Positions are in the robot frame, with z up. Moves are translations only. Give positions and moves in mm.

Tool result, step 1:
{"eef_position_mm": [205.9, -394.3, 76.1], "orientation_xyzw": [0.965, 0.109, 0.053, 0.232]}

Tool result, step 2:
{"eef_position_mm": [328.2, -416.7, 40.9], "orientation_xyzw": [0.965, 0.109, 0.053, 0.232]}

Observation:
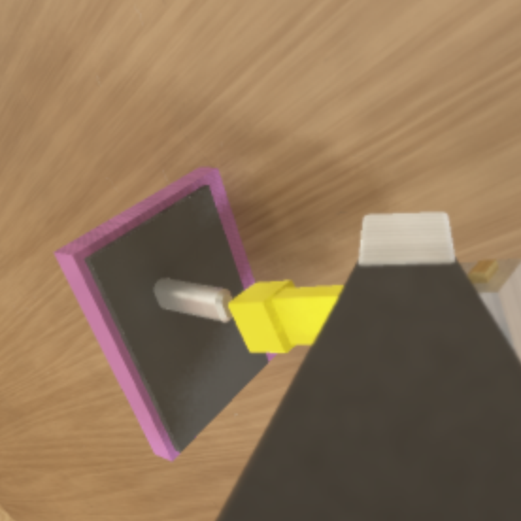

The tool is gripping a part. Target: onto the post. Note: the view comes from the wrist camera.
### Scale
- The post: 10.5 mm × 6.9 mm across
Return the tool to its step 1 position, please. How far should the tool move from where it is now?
[-122.3, 22.4, 35.2]
